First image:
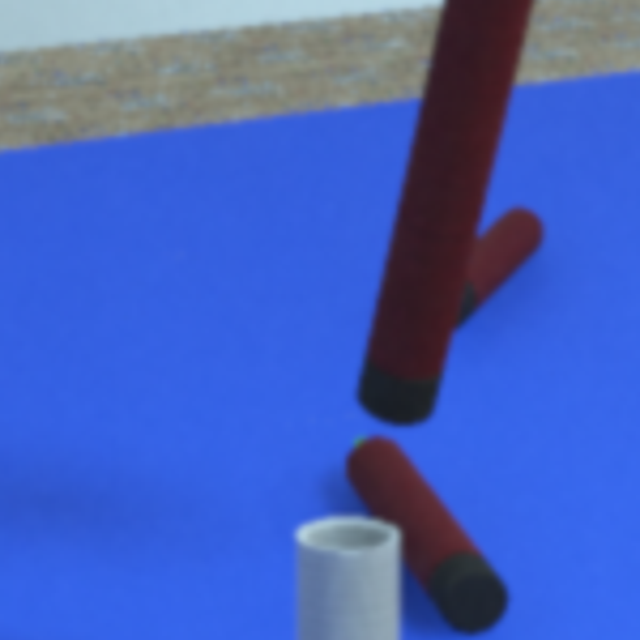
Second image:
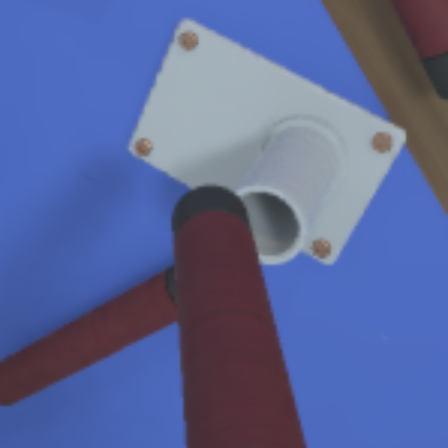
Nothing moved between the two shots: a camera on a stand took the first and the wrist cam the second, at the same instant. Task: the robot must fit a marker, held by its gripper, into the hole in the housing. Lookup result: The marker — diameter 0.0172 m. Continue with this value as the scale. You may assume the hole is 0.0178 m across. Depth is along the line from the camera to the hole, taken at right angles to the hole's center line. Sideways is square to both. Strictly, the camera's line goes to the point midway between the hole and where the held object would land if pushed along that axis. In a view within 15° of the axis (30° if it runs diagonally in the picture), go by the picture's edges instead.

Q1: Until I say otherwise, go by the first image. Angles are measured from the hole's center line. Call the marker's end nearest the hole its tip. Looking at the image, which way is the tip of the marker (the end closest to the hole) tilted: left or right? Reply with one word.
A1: left
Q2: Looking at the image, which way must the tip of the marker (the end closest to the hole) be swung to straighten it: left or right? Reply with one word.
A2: right
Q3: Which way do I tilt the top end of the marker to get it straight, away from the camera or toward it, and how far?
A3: Away from the camera, 21 degrees
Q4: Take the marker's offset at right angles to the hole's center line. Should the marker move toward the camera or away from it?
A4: toward
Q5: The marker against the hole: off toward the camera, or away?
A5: away
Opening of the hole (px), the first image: (347, 534)
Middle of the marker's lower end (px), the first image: (394, 404)
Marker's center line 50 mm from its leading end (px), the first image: (439, 210)
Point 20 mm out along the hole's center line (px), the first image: (348, 444)
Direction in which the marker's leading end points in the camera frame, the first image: [-0.22, 0.71, 0.67]
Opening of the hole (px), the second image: (263, 225)
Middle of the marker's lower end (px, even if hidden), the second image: (209, 217)
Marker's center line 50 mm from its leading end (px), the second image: (231, 357)
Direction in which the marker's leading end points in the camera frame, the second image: [0.00, -0.30, 0.95]
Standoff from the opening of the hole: 26 mm
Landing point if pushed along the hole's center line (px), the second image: (242, 173)
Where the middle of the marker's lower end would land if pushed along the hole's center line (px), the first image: (393, 518)
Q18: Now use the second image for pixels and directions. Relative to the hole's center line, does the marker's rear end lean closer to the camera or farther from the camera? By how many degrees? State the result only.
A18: Closer, 11°
